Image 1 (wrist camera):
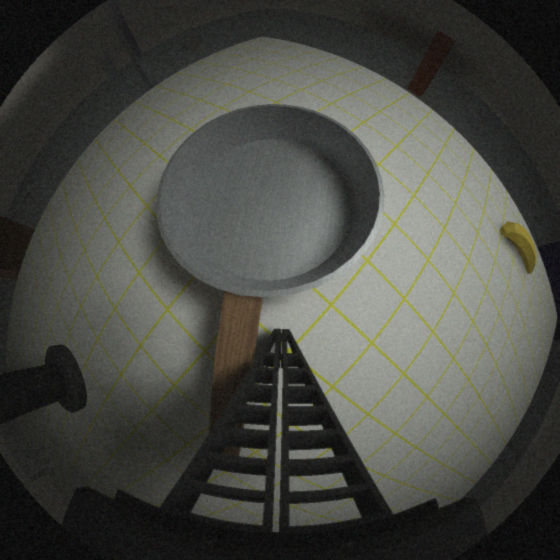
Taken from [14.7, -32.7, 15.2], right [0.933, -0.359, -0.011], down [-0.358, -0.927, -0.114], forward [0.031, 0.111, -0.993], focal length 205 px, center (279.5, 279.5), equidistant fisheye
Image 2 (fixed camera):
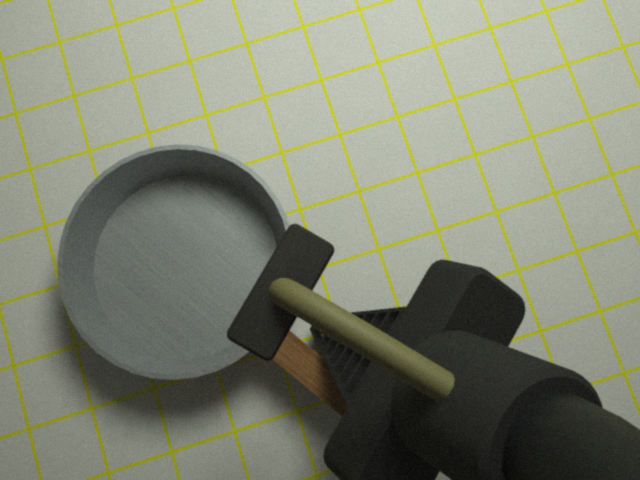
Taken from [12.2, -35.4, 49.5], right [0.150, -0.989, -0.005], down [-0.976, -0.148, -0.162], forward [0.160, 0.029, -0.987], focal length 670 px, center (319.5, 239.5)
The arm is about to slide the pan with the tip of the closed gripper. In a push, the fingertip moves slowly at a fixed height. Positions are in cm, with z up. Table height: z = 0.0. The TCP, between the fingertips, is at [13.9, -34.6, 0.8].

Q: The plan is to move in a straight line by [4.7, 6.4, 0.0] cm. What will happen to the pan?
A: It slides, and turns counterclockwise by about 20° (seen from above).
